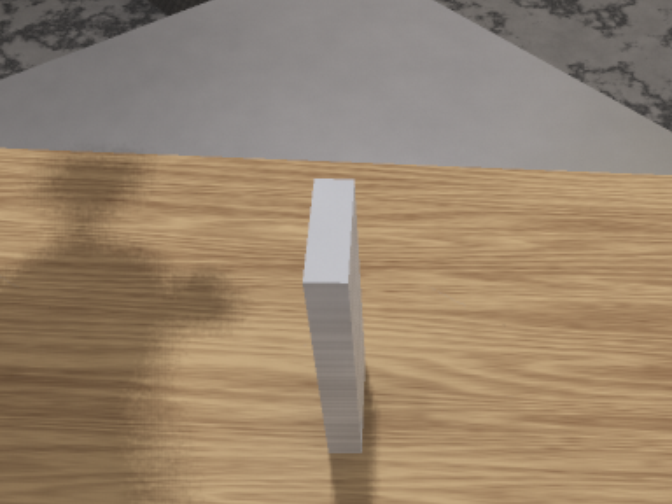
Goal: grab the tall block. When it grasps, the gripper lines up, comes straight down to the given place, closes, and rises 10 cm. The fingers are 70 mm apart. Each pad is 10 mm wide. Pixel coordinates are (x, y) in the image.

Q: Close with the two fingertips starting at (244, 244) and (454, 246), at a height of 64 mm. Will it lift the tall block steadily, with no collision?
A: Yes
